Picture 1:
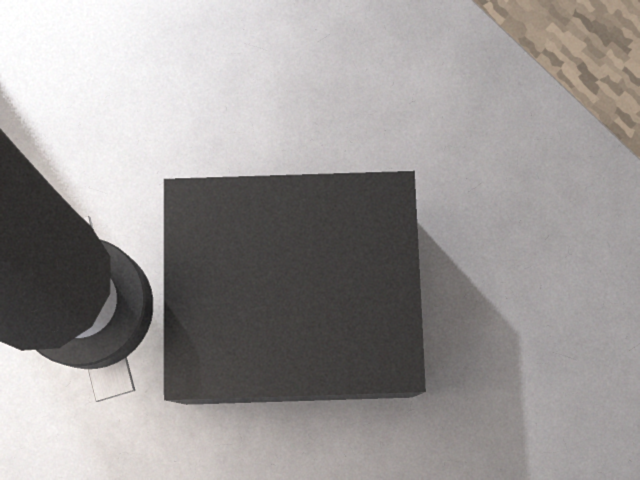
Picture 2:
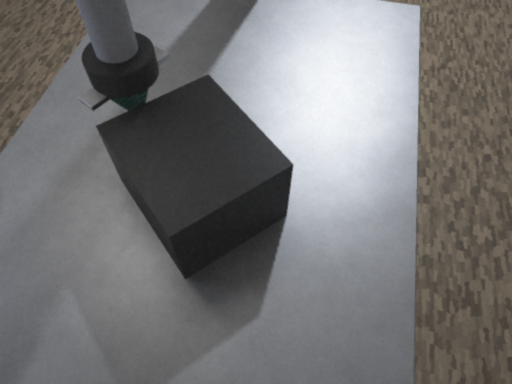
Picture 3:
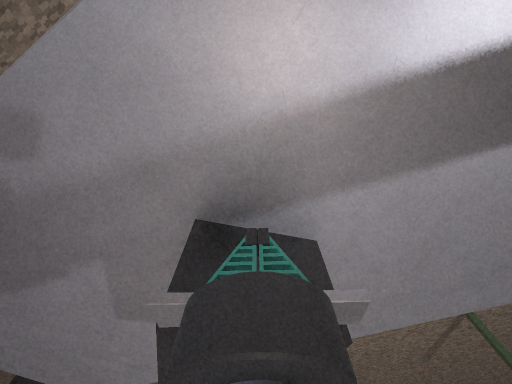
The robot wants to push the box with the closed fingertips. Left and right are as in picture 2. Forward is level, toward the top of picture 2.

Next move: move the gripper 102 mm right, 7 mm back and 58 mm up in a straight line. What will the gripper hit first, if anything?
The box
